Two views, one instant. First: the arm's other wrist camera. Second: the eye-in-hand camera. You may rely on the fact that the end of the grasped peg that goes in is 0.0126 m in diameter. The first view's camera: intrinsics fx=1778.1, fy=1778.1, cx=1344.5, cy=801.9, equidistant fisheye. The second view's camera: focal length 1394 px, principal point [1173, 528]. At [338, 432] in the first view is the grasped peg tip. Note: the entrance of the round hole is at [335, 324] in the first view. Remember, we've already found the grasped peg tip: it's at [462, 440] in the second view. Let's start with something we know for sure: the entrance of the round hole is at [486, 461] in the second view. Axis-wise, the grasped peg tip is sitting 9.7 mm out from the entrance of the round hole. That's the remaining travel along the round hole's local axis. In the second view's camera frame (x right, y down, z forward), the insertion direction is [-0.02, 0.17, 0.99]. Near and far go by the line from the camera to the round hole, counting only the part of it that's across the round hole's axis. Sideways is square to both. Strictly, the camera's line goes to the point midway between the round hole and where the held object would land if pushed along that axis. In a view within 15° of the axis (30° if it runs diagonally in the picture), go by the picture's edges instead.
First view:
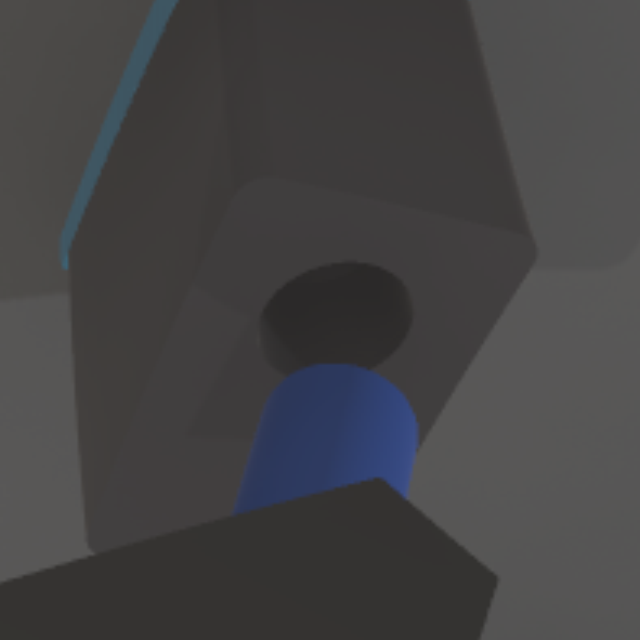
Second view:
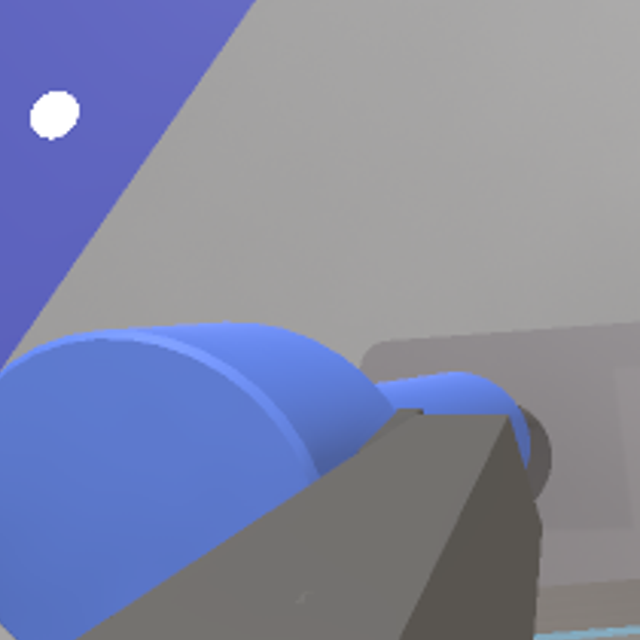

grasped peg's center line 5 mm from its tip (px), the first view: [328, 472]
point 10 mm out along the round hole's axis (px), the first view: [353, 415]
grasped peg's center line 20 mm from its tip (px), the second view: [334, 472]
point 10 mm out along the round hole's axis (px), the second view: [436, 438]
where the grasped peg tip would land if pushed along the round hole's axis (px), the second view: [508, 462]
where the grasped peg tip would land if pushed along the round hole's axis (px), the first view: [322, 343]
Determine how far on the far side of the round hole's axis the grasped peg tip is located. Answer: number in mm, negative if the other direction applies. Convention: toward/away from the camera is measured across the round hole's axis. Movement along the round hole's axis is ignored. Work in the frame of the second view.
-2.0
